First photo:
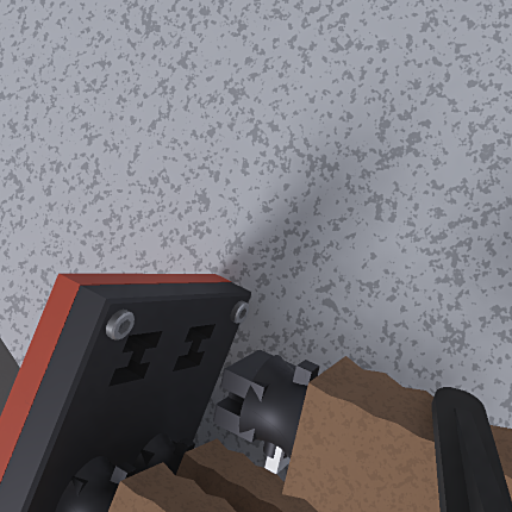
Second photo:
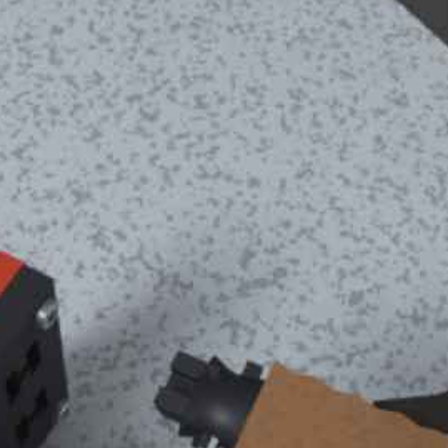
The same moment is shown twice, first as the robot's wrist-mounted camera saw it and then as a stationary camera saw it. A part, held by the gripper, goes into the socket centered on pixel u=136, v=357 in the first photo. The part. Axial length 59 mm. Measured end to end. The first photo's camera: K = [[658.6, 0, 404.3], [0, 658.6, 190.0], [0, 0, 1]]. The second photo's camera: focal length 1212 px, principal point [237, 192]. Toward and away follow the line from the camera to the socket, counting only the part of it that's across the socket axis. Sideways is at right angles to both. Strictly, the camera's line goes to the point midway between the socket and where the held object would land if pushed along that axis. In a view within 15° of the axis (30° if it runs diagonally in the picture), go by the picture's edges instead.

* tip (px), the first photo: [235, 384]
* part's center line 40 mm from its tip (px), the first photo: [411, 469]
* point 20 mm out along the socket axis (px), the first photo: [205, 395]
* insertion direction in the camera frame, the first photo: [-0.89, -0.35, 0.29]
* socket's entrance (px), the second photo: [23, 372]
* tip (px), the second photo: [168, 382]
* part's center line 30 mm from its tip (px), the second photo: [302, 442]
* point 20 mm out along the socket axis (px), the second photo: [104, 415]
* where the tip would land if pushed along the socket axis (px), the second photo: [43, 318]
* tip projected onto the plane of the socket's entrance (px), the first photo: [122, 324]

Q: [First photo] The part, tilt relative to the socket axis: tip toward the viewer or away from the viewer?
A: away

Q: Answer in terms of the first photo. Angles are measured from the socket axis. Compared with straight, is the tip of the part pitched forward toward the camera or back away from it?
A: The tip is pitched back away from the camera.

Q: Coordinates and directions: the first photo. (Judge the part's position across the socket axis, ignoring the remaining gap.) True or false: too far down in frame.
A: False

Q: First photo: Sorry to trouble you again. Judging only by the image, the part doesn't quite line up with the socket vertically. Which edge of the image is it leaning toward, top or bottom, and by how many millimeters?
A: Top, 4.8 mm

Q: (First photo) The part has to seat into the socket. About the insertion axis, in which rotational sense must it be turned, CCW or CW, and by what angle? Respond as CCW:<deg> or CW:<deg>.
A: CW:13.9

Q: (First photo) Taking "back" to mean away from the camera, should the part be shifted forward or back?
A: back

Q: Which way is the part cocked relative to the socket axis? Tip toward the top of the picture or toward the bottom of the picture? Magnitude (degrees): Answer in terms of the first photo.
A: down, 1.8°

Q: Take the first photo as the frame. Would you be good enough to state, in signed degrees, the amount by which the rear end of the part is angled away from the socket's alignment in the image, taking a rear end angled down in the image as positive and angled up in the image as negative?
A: -1.8°
